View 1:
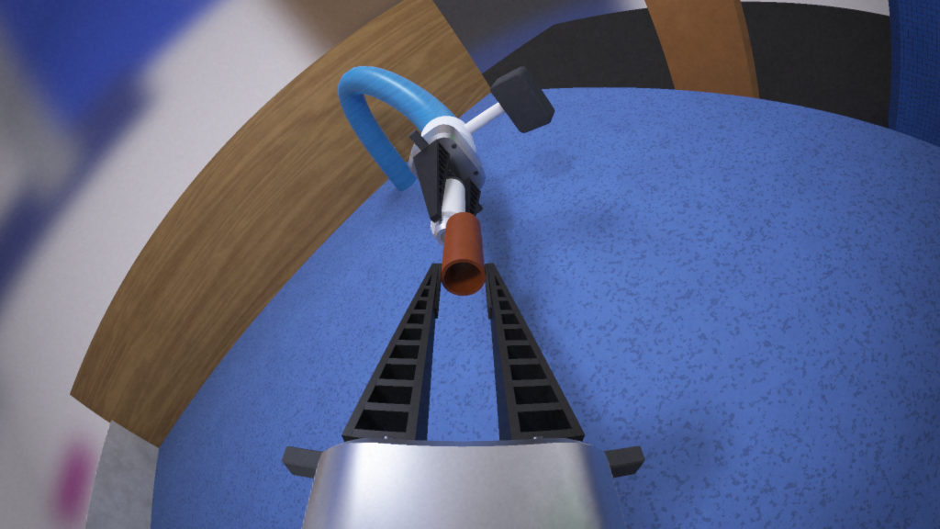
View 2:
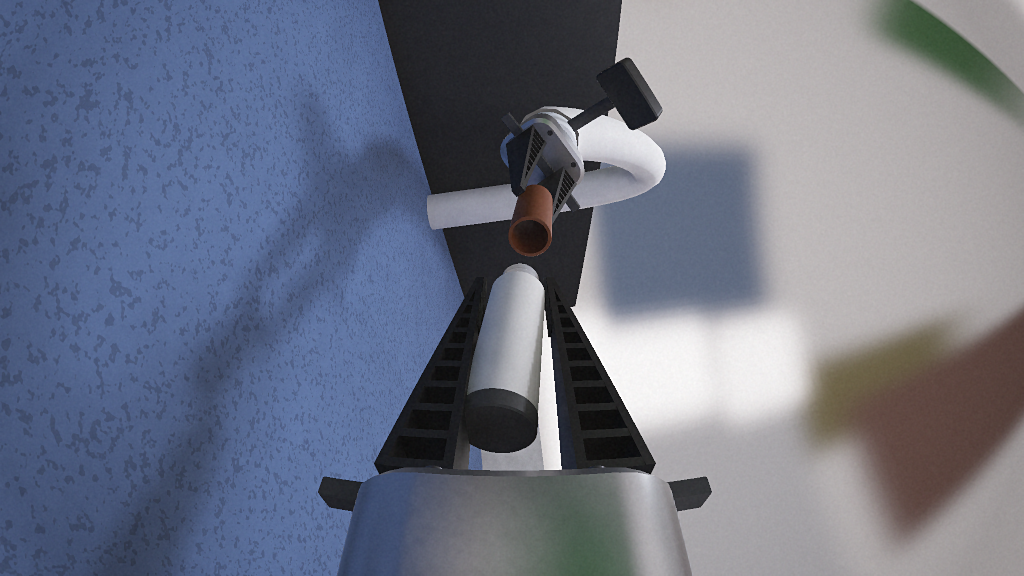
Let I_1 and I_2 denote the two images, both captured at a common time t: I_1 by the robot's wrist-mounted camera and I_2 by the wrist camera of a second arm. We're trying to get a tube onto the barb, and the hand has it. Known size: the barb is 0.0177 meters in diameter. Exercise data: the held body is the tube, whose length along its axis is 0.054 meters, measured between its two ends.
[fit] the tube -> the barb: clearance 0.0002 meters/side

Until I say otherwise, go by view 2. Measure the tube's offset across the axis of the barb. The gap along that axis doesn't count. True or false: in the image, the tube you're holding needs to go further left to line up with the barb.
True
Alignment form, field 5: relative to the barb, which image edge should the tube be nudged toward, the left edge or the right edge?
Left edge
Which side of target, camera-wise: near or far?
Near.
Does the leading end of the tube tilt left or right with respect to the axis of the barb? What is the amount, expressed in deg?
0.0°
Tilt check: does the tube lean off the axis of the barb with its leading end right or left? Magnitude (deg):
0.0°
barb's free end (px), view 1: (446, 237)
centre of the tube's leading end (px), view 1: (463, 227)
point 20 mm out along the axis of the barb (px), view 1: (445, 252)
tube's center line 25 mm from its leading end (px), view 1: (463, 247)
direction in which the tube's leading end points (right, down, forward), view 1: [-0.02, -0.54, 0.84]
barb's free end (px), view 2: (520, 276)
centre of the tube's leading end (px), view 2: (529, 237)
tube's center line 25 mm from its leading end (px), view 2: (532, 218)
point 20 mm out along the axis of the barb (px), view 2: (524, 257)
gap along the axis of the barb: 10.9 mm
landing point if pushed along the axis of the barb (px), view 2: (528, 246)
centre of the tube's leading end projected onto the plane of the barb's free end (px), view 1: (463, 220)
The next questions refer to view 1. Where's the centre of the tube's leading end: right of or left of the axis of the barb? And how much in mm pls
right, 10.0 mm
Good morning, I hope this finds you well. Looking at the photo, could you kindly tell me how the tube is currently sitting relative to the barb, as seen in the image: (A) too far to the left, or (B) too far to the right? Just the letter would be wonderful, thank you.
B
